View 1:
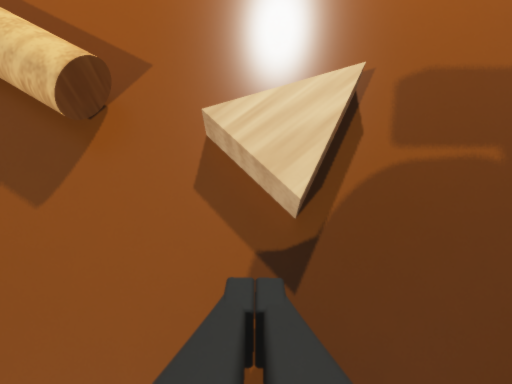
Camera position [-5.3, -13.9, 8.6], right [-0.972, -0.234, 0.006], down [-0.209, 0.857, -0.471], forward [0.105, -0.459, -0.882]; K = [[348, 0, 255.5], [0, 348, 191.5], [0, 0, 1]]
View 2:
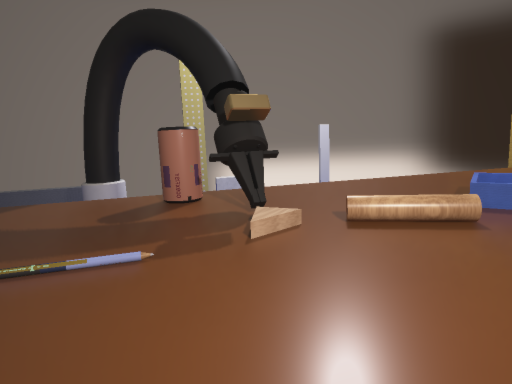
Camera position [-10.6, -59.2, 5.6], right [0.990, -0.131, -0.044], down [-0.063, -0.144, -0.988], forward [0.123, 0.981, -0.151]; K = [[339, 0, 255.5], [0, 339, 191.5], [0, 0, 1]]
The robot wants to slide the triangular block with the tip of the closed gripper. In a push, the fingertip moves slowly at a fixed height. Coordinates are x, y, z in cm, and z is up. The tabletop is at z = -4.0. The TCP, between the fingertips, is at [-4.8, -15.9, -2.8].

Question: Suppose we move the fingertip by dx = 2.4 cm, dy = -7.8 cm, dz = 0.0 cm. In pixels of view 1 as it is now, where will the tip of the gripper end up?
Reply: [243, 106]

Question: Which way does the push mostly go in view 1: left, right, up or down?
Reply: up

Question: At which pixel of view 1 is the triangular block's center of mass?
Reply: [289, 131]

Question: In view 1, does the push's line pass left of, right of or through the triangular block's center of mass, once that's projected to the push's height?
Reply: Left of it

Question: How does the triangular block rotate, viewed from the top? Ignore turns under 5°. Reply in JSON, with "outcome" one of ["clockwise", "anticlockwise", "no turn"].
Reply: {"outcome": "clockwise"}

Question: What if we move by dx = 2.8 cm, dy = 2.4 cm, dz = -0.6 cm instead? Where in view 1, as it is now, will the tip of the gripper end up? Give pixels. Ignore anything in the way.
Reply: [147, 360]

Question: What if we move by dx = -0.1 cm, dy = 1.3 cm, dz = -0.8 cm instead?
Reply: [249, 348]
